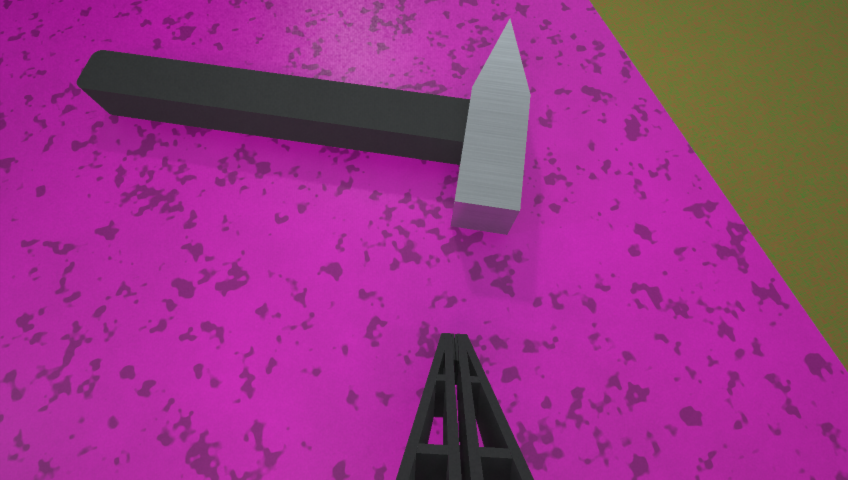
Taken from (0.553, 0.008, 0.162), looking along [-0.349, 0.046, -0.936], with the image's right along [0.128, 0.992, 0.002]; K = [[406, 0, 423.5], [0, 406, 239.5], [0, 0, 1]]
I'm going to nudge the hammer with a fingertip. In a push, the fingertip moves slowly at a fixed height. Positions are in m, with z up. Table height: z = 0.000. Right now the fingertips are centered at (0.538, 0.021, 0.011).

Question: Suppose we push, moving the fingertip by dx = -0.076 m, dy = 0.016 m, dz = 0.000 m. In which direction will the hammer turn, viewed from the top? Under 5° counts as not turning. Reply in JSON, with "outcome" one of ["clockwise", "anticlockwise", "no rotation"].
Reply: {"outcome": "no rotation"}

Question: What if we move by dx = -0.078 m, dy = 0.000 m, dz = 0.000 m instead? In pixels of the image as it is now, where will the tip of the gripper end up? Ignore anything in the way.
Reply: (425, 159)

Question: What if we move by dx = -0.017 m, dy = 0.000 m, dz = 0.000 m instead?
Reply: (446, 299)
